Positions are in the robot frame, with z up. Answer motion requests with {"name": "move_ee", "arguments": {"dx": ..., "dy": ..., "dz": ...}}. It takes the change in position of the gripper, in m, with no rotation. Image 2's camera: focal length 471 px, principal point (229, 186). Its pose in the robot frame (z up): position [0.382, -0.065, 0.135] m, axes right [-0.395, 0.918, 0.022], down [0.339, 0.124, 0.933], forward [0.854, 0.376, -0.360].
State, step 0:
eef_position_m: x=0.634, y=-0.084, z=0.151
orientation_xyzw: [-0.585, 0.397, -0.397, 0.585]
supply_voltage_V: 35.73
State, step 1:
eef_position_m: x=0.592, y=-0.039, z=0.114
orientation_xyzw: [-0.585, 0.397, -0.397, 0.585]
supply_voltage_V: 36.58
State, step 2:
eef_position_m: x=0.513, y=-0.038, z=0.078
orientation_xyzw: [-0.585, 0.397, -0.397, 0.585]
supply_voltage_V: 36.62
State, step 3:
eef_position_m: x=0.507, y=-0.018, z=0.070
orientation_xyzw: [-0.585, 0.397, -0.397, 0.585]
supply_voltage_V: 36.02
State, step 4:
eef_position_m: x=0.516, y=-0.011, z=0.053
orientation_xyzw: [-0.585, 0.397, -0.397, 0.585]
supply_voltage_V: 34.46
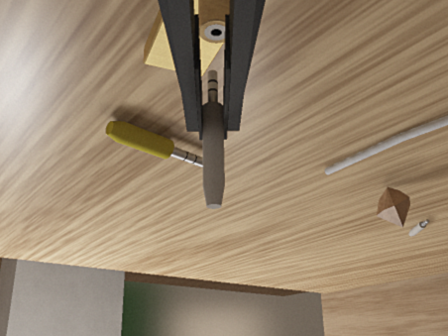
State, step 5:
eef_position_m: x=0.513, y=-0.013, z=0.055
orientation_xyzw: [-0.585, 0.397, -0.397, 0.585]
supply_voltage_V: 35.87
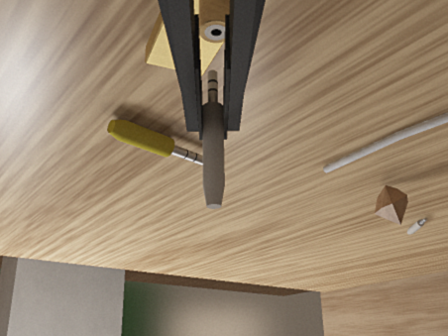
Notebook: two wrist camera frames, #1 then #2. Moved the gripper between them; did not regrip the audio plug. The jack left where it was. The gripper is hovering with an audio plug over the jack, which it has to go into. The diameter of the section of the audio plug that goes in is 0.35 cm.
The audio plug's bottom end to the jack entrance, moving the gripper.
{"name": "move_ee", "arguments": {"dx": -0.003, "dy": 0.000, "dz": -0.014}}
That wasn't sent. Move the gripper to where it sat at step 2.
{"name": "move_ee", "arguments": {"dx": 0.000, "dy": -0.025, "dz": 0.023}}
